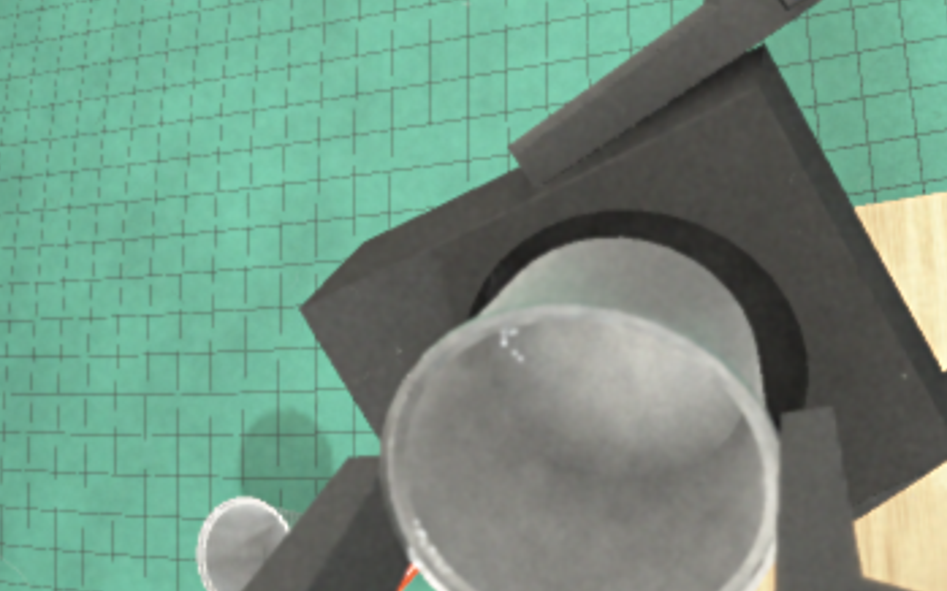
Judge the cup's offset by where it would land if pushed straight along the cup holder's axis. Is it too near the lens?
Yes

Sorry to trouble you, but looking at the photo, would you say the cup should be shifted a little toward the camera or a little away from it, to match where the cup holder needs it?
away

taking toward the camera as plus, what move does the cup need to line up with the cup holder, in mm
-4.2 mm

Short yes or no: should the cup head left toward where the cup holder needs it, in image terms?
No

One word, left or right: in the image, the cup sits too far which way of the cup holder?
left
